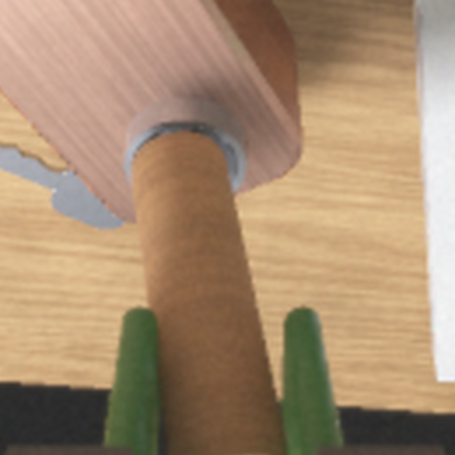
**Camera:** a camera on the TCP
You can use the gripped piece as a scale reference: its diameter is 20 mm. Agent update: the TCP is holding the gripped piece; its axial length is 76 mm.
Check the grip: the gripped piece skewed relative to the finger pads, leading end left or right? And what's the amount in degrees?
left, 8°
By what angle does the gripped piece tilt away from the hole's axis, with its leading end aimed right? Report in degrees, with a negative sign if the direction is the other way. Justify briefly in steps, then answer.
Leading end at (178, 169)
50 mm back along its center line: (212, 361)
If it were straight, that would be at (173, 365)
The difference has a component of 38.4 px right
At about 5.65 px/mm, that's 38.4 / 5.65 = 6.8 mm
Its back end leans asin(6.8 / 50) = 8° that way, so its leading end points left
=> -8
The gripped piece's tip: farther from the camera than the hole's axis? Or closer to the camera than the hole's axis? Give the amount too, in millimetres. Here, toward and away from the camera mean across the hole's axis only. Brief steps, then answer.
Leading end at (178, 169), hole at (185, 167)
Gap along the axis ≈ 8.6 mm
Pushed straight in, it lands at (179, 140)
Its miss has a component of 26.0 px closer to the camera
Scale that way ≈ 3.47 px/mm
Offset = 26.0 / 3.47 = 7.5 mm
=> closer, 7.5 mm
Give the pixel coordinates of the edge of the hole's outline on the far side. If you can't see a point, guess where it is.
(184, 200)
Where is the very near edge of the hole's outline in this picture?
(186, 131)
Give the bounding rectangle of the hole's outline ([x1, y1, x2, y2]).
[138, 131, 232, 200]
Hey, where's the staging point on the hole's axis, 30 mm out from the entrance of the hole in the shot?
(183, 271)
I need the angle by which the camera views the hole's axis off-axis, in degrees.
43°
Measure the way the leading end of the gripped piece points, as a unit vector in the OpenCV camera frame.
[-0.14, -0.77, 0.62]
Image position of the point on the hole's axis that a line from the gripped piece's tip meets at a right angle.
(184, 195)
